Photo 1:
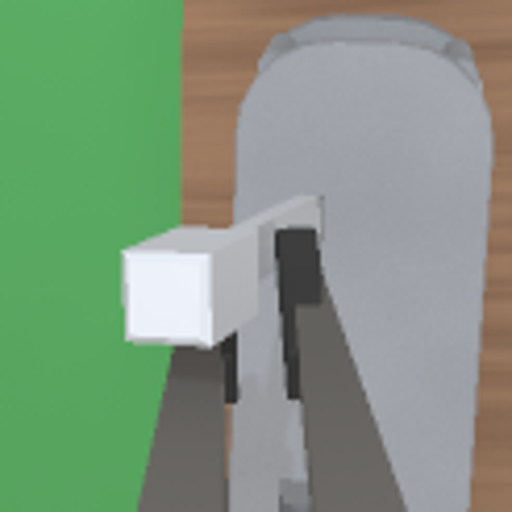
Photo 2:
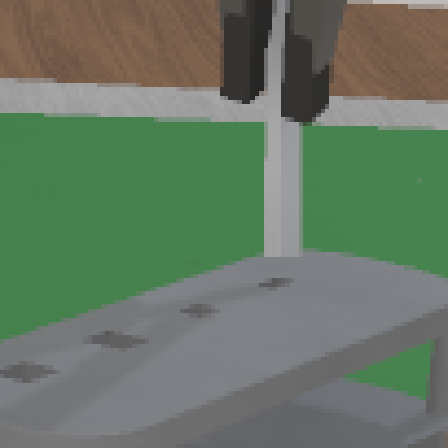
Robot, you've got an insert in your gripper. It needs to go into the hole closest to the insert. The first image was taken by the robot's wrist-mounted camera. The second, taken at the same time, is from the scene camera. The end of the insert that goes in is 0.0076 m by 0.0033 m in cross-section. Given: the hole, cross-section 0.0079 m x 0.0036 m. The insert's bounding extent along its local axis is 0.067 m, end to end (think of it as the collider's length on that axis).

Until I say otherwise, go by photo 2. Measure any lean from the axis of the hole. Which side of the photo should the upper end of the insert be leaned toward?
The right.
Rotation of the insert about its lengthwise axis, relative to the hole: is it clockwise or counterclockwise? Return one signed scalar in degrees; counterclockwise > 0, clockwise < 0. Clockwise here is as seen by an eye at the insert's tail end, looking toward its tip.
4
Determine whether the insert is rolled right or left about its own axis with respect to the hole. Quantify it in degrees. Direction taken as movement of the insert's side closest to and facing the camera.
Right, 4°
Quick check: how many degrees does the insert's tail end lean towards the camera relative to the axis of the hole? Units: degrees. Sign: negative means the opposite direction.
-13
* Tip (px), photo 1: (309, 218)
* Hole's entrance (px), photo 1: (312, 218)
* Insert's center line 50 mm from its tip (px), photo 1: (210, 274)
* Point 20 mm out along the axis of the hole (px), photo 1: (302, 259)
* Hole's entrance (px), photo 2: (276, 283)
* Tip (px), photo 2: (282, 256)
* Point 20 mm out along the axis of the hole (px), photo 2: (285, 174)
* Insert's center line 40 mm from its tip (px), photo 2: (282, 30)
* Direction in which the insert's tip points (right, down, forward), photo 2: [-0.01, 0.99, 0.14]
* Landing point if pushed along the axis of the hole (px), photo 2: (280, 281)
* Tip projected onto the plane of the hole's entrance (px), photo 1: (311, 209)
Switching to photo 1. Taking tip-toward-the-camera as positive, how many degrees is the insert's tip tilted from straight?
-7 degrees
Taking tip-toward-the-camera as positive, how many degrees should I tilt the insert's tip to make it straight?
7 degrees
